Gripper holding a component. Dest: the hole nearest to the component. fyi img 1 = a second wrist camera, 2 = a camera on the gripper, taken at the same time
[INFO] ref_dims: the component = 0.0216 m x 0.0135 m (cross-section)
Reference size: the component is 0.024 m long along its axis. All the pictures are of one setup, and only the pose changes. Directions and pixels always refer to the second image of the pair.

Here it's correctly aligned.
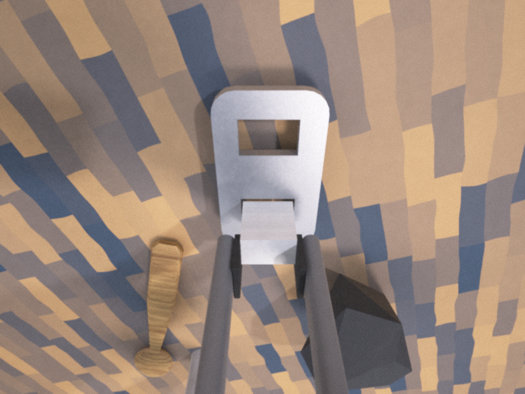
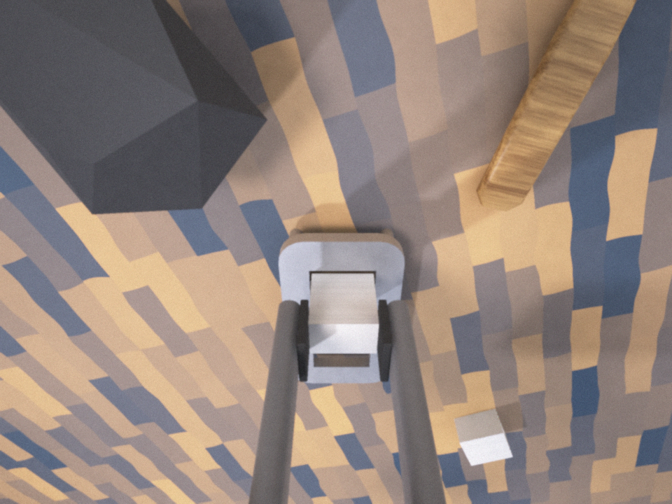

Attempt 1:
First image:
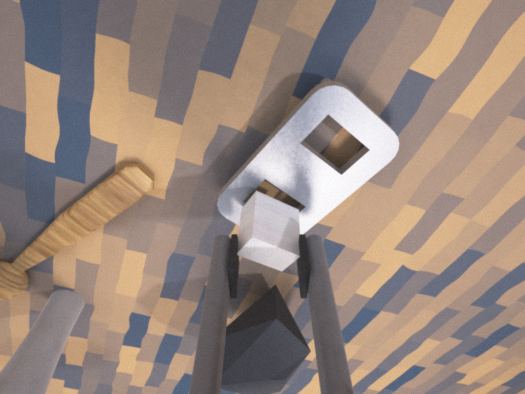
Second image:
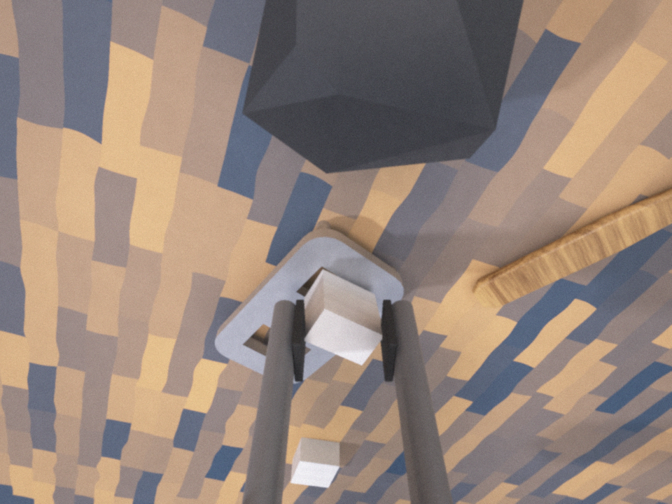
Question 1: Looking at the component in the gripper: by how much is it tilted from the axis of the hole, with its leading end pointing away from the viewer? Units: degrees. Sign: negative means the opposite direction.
+9
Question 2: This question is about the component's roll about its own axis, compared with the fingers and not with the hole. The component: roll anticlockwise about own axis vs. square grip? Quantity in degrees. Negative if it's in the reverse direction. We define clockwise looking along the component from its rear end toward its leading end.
-30
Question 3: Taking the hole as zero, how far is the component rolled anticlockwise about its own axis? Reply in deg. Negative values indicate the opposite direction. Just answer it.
+9
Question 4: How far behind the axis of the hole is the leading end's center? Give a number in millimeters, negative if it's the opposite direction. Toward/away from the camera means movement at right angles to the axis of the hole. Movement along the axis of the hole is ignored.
-1.3
